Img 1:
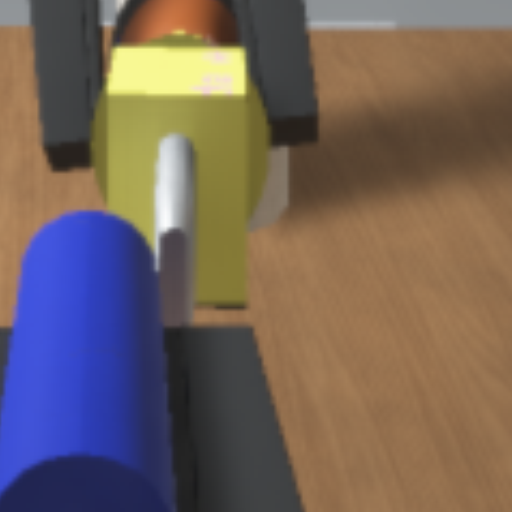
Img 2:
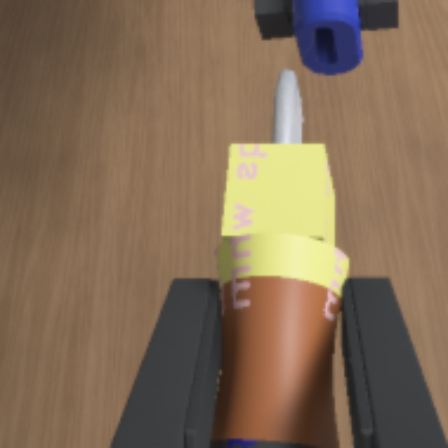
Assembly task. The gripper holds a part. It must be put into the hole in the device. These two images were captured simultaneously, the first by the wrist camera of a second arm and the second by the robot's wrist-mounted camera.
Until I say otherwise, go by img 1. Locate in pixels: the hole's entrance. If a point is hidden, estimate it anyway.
[98, 325]
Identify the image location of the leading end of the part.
[173, 280]
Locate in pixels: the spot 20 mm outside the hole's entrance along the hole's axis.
[100, 244]
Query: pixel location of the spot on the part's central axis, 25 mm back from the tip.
[178, 187]
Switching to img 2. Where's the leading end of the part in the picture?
[289, 83]
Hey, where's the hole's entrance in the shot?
[325, 46]
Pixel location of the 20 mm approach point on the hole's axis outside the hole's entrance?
[331, 125]
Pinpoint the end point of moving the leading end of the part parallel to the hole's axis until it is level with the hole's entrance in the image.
[288, 48]
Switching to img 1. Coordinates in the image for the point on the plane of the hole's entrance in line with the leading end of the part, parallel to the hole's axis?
[176, 320]
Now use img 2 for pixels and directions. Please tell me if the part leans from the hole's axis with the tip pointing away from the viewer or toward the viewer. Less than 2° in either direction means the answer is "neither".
neither
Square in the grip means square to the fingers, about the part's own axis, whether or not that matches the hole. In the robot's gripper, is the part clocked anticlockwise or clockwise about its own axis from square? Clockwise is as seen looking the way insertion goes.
anticlockwise
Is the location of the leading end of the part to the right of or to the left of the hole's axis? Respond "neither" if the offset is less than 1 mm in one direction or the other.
left
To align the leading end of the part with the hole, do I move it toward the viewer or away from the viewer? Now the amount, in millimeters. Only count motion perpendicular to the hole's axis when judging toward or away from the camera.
0.2 mm toward
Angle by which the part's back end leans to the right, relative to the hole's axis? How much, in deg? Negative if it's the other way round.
-4
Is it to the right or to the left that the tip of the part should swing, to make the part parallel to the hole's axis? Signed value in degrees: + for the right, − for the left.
-4
